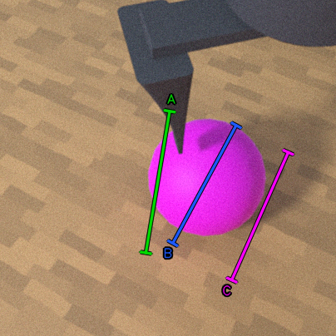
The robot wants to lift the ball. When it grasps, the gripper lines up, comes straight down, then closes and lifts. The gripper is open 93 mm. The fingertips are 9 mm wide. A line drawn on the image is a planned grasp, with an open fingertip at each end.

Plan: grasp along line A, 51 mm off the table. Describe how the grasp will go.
It slips out as the fingers close.
